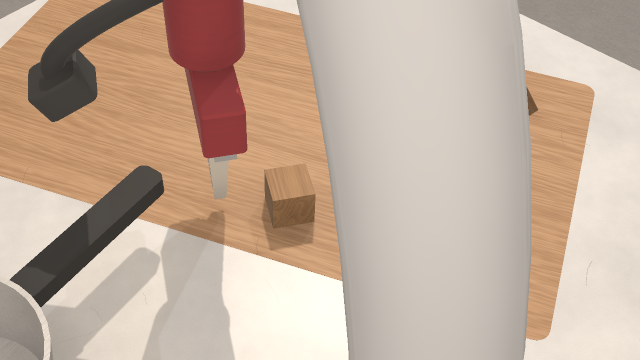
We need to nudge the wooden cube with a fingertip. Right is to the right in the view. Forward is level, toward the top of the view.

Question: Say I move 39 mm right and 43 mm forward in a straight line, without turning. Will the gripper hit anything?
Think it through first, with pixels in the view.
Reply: Path of the gripper's tip: (219, 195) to (273, 155)
Height above the table: 13 mm to 13 mm
Nothing is in the way.
Answer: No.
